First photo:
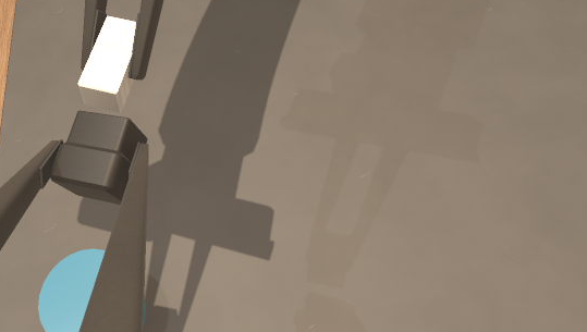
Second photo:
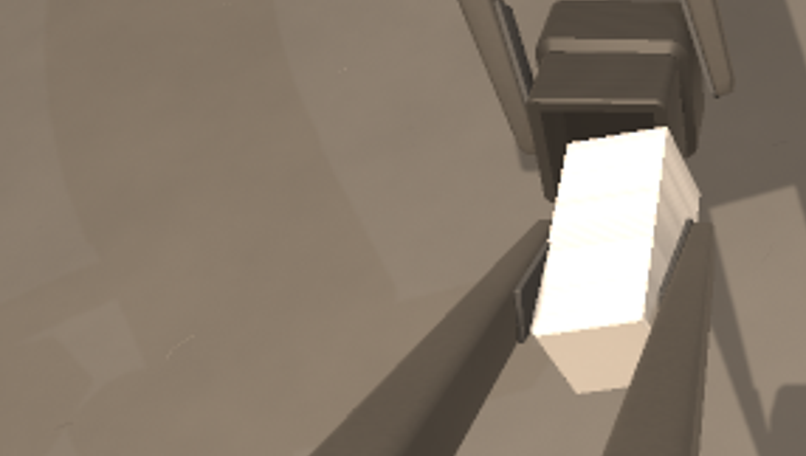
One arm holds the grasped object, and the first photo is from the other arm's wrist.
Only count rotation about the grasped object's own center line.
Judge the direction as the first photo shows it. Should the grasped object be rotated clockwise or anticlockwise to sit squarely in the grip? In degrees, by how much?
Anticlockwise, 13°
